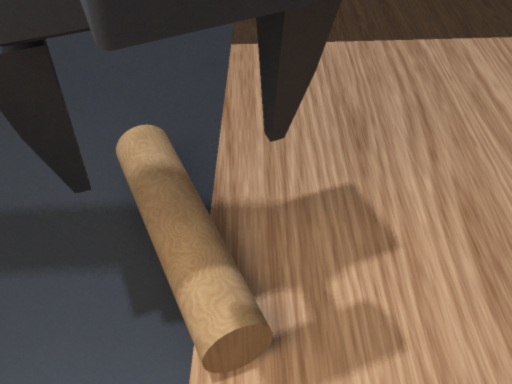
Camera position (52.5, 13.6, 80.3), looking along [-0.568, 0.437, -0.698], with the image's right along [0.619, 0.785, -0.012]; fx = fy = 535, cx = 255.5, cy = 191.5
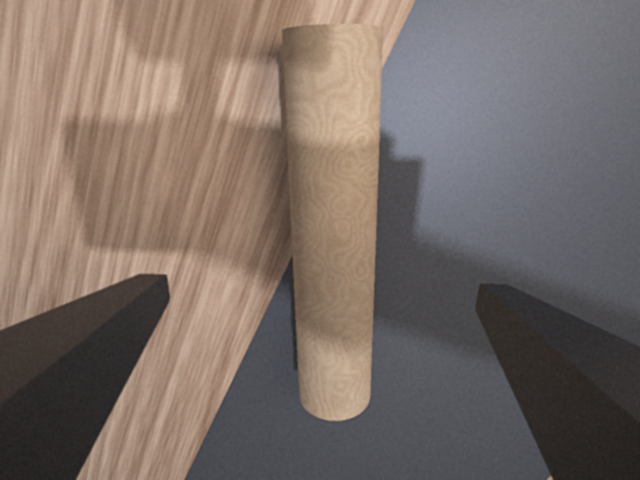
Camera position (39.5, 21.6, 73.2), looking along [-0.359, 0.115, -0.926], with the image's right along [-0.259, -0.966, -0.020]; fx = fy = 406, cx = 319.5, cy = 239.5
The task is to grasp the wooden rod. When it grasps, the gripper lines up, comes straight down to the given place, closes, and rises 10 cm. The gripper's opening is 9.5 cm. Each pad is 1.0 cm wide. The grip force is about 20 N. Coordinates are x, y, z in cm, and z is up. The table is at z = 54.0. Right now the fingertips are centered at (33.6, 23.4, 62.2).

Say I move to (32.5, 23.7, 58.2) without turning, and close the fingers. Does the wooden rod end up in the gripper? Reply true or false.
false

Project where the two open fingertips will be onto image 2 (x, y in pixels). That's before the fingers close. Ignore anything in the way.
(206, 262) and (438, 269)

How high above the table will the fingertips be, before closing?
4.2 cm

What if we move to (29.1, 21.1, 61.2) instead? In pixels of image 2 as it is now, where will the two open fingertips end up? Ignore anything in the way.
(283, 362) and (544, 371)

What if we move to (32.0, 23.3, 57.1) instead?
(227, 261) and (444, 267)

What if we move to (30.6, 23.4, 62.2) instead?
(203, 361) and (487, 370)

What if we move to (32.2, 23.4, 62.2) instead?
(185, 323) and (482, 332)

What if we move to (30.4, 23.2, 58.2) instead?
(235, 303) and (457, 310)

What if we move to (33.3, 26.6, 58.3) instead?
(133, 263) and (365, 269)

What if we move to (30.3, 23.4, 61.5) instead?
(212, 354) and (480, 362)
